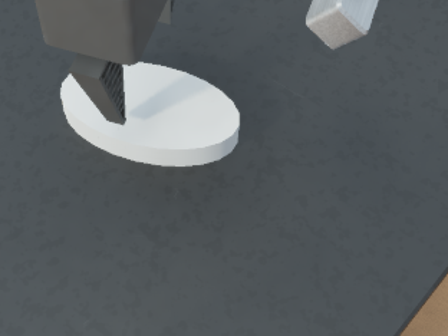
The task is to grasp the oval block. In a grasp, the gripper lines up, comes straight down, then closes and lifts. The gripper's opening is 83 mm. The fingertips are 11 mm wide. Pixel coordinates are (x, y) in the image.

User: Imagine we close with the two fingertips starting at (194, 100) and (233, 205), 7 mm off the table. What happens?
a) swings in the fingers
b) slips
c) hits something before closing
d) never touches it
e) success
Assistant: c
